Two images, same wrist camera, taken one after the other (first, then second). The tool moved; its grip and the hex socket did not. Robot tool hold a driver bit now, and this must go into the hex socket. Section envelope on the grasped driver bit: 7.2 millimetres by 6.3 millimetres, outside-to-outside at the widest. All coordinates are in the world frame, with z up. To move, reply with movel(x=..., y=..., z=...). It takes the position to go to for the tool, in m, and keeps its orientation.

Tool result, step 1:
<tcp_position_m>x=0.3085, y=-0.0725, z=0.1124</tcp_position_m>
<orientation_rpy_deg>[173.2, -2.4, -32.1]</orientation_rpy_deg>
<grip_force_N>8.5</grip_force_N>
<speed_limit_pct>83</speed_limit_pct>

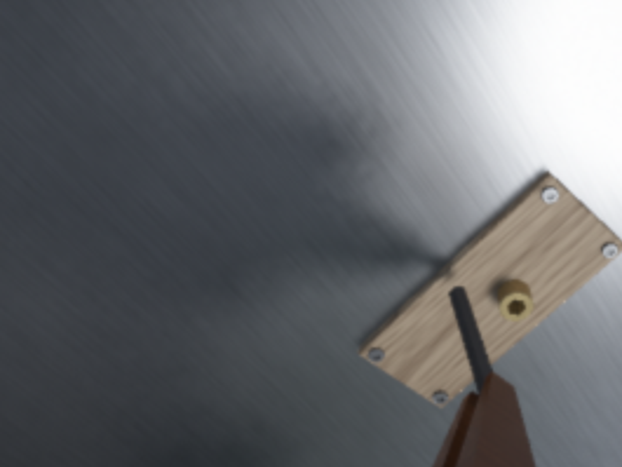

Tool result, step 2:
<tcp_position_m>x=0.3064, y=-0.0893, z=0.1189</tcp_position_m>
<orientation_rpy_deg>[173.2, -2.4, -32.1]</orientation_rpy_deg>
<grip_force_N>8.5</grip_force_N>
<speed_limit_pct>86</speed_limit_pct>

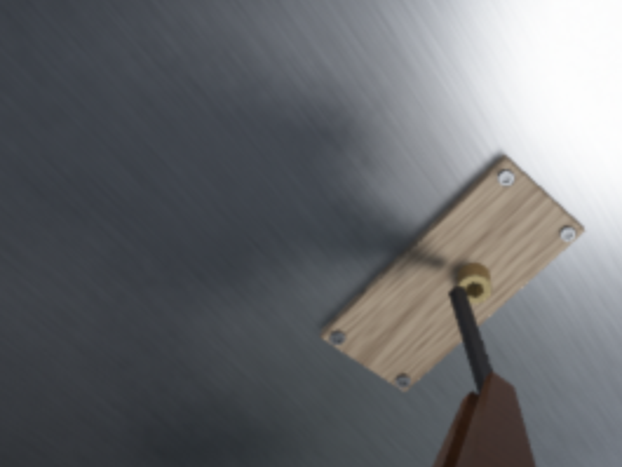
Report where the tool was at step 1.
x=0.3085, y=-0.0725, z=0.1124
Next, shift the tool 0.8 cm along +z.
movel(x=0.3064, y=-0.0893, z=0.1269)
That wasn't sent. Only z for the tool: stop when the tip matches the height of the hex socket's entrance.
movel(x=0.3064, y=-0.0893, z=0.1104)
